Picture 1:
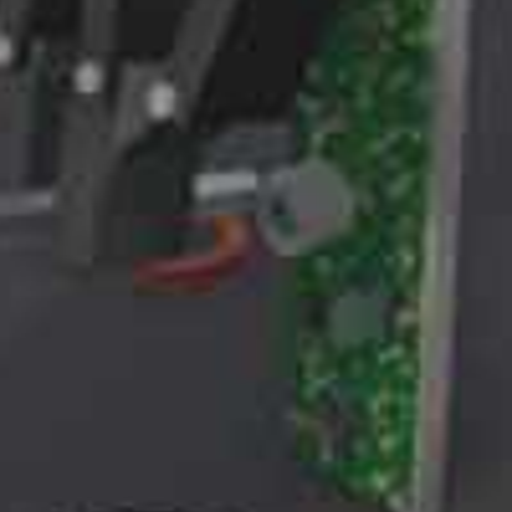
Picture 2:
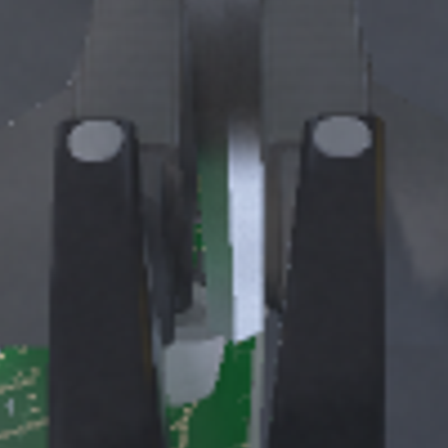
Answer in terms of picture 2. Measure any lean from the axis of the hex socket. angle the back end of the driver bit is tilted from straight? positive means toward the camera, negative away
+19°
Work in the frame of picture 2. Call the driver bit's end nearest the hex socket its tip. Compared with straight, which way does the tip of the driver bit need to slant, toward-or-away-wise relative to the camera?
Toward the camera
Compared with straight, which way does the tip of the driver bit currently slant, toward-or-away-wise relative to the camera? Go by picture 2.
Away from the camera
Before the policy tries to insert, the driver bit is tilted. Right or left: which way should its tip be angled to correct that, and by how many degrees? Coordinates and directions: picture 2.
Left, 11 degrees
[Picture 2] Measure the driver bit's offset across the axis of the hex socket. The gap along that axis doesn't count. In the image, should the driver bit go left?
Yes
